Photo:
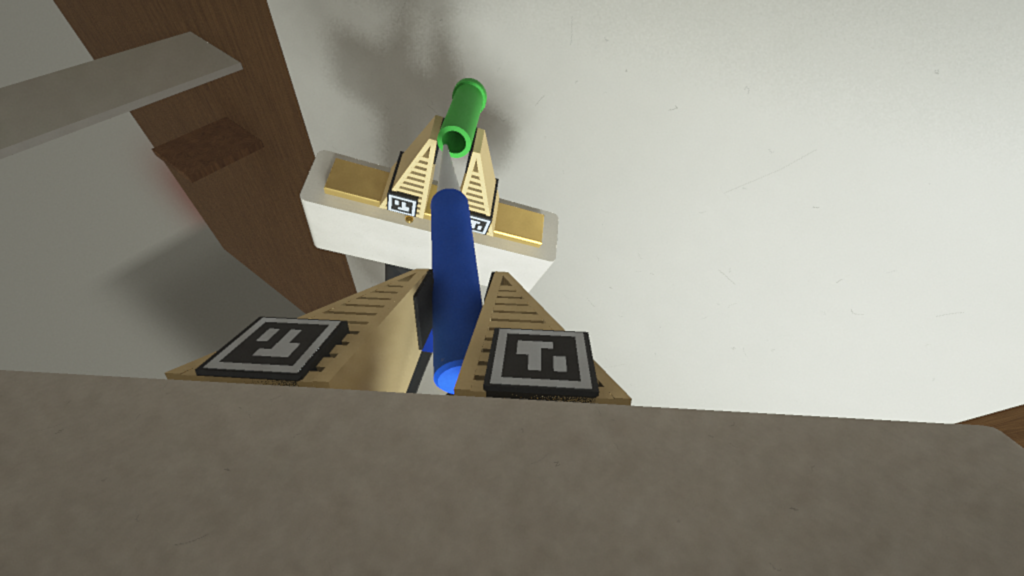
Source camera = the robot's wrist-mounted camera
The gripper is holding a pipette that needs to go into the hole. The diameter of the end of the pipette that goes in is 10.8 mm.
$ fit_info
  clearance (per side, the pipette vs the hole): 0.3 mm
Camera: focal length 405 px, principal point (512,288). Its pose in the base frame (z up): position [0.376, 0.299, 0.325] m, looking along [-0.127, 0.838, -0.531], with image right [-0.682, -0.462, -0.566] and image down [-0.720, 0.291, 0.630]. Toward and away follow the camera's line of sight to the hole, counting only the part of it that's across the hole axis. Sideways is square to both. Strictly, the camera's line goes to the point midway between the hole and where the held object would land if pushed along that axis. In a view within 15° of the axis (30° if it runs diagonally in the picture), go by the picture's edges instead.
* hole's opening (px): (454,142)
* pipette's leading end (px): (445,146)
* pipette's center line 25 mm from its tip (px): (447,172)
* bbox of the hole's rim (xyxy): [442, 130, 466, 153]
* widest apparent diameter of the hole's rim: 25 px
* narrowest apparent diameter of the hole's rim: 22 px
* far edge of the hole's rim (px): (450,152)
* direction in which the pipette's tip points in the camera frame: [-0.15, -0.69, 0.71]
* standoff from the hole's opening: 4 mm
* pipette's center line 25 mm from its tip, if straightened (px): (434,175)
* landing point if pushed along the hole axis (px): (446,142)
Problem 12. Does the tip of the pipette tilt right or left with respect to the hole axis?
left
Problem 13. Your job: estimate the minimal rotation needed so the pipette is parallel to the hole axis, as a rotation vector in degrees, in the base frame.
[-9, 9, -1]
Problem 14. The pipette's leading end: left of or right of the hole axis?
left
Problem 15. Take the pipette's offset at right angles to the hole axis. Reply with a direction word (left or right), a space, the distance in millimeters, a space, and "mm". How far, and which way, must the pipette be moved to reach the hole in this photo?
right 3 mm
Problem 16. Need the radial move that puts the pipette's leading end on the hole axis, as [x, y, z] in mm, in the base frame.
[-2.4, -1.8, -1.8]
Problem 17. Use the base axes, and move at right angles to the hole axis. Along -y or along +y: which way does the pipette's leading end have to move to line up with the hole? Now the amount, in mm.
2 mm -y
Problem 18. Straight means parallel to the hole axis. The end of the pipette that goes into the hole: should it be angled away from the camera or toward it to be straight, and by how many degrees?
Toward the camera, 7.5°
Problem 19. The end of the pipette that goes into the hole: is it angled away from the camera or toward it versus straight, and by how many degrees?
Away from the camera, 7.5°
